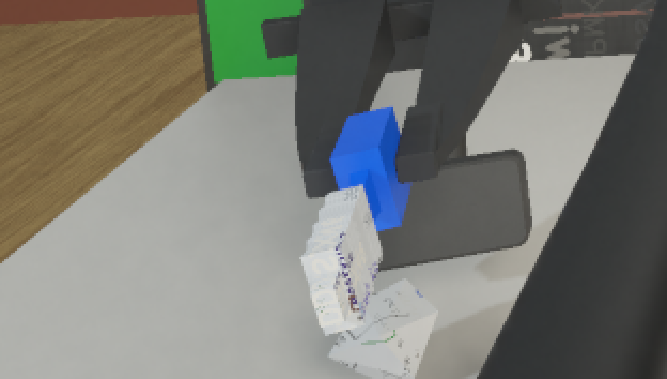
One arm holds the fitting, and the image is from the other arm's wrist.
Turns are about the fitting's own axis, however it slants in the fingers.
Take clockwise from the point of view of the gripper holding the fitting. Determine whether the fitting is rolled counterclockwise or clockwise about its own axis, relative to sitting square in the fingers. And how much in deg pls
Clockwise, 6°

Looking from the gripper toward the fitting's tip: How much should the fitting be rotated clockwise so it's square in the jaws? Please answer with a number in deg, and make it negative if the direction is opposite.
-6

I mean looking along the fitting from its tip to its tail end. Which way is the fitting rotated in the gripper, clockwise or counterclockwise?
Counterclockwise

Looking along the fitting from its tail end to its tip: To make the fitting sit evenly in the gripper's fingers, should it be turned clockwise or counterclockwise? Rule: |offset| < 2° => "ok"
Counterclockwise
